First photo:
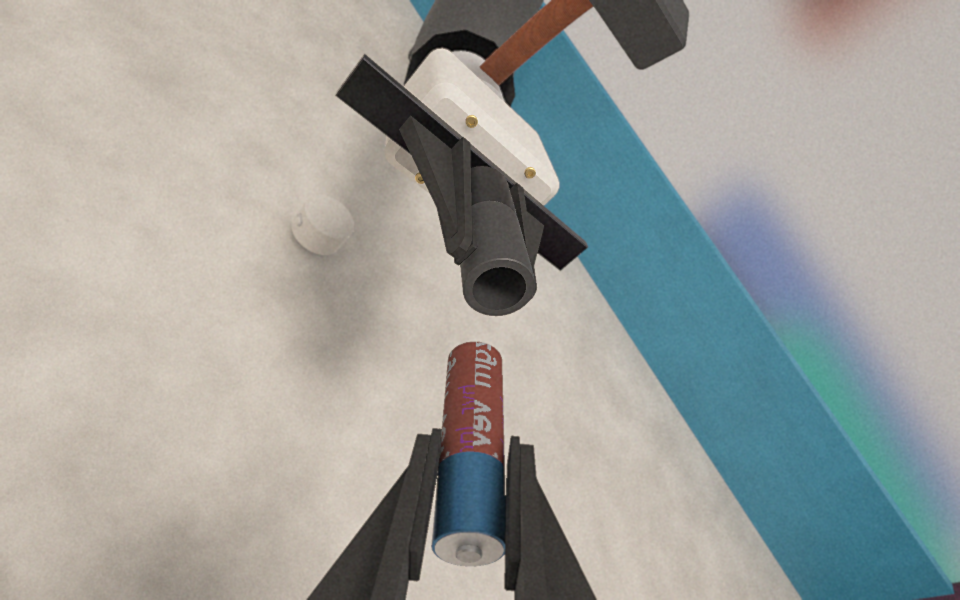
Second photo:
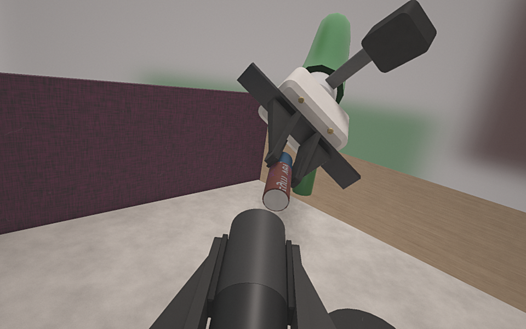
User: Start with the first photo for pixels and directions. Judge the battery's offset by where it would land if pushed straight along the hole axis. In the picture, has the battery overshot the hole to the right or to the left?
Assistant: It has overshot to the left.
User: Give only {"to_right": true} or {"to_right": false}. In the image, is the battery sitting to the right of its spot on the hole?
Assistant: {"to_right": false}
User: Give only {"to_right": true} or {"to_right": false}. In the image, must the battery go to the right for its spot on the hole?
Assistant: {"to_right": true}
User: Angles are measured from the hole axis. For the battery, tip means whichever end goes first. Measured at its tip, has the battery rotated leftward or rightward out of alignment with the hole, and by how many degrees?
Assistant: Rightward, 6°
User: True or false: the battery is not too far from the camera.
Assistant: True
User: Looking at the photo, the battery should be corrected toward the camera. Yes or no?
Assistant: No
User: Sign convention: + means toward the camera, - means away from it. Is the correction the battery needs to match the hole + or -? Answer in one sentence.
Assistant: The correction is -.
